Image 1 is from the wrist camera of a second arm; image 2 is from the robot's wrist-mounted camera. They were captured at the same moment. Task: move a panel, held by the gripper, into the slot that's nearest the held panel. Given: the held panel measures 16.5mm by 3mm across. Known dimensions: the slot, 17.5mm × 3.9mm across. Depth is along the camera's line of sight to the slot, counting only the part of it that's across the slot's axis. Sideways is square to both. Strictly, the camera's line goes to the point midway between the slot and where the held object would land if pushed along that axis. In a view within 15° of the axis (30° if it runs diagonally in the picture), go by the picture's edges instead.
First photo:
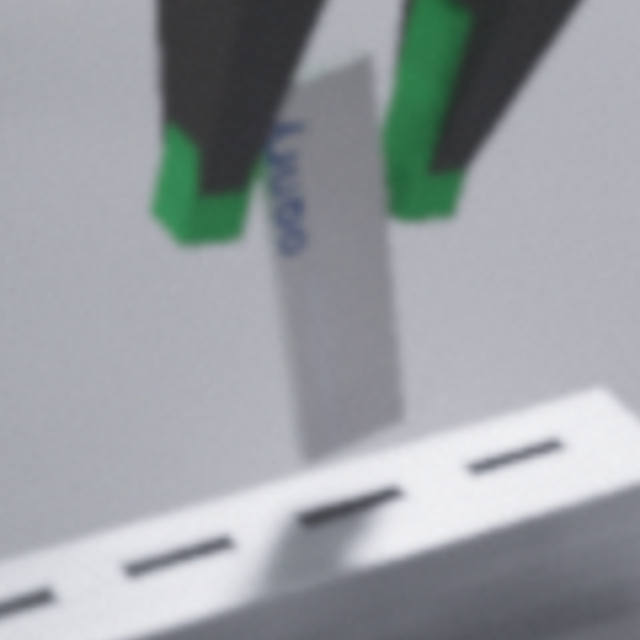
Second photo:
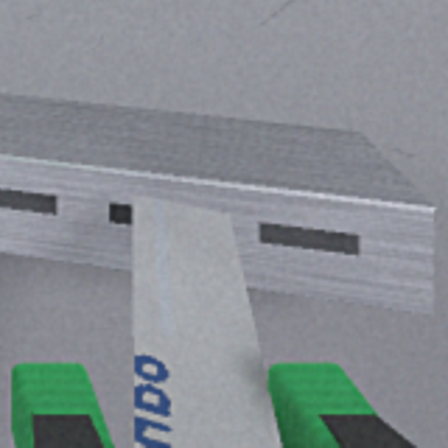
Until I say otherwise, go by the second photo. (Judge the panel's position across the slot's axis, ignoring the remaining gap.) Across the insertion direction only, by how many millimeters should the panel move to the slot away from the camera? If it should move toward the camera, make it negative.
+4.5 mm
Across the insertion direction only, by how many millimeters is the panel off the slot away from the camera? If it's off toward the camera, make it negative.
-4.5 mm
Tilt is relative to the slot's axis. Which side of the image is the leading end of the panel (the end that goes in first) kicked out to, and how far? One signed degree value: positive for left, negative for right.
-9.5°
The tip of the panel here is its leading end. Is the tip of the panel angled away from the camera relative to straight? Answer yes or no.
yes
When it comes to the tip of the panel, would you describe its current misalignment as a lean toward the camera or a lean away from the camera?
Away
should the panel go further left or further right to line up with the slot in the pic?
further left
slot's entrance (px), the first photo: (352, 505)
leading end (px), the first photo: (351, 438)
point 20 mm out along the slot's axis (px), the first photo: (364, 395)
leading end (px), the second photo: (180, 211)
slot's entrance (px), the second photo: (155, 218)
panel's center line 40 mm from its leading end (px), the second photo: (200, 388)
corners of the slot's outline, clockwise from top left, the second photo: (109, 202), (203, 214), (203, 235), (108, 222)
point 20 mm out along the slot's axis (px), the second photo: (182, 294)
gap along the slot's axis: 6.8 mm
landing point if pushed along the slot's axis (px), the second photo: (171, 189)
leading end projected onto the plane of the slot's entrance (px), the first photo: (347, 474)
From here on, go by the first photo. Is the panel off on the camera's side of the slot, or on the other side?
the other side
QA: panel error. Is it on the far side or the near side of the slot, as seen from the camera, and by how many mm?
Far side, 6.4 mm
